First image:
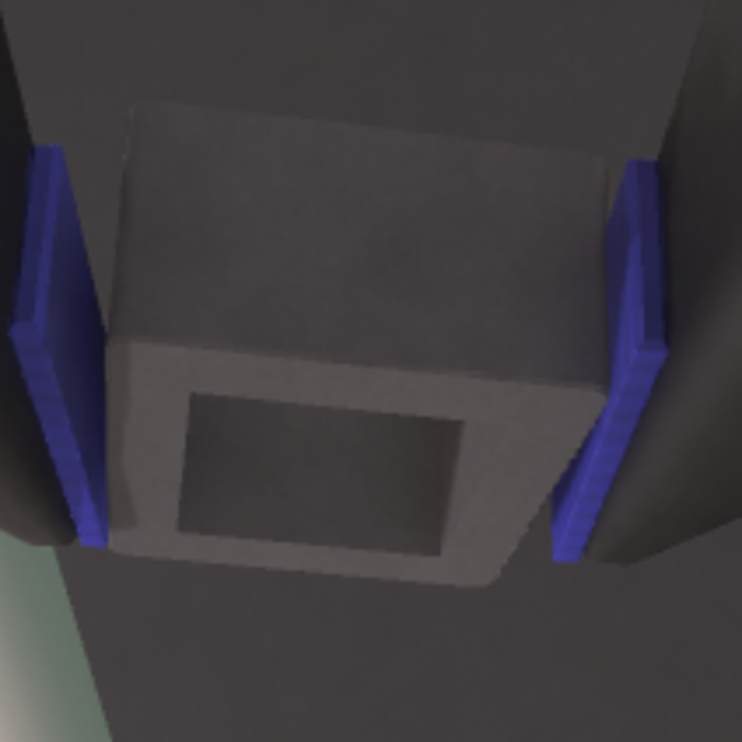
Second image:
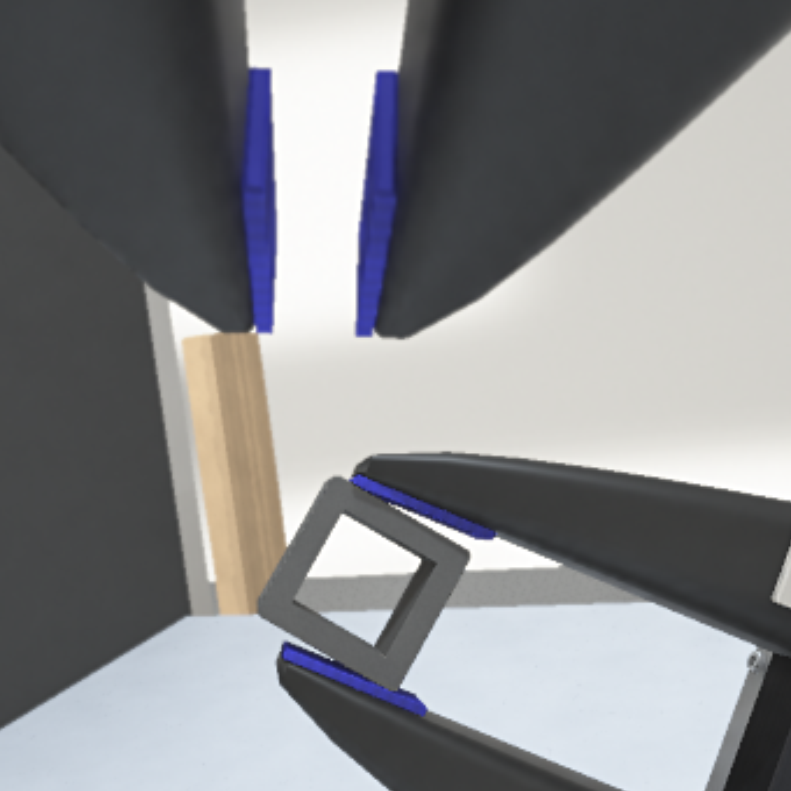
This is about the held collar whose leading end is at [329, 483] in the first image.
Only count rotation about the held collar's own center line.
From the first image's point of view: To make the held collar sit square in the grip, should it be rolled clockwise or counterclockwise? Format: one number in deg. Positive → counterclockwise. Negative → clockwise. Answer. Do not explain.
7.5

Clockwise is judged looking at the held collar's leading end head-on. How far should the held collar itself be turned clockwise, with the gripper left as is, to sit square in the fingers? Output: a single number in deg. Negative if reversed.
-7.5

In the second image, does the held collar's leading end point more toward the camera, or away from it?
Toward
